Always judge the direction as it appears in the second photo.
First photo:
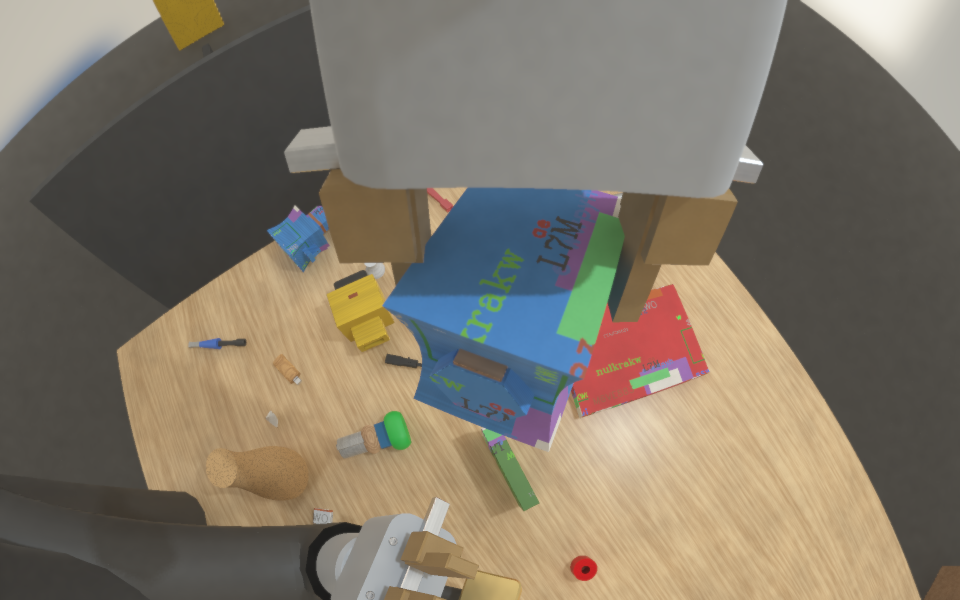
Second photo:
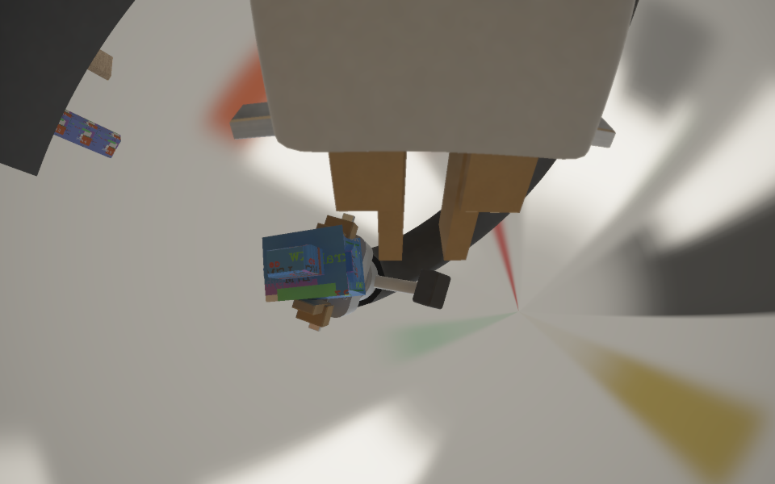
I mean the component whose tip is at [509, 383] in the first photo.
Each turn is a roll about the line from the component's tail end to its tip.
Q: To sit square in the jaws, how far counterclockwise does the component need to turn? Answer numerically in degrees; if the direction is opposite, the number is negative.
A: -23

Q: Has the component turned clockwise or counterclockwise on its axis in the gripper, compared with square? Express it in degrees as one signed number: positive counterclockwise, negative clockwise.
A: 23

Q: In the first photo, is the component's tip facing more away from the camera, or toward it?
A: Away
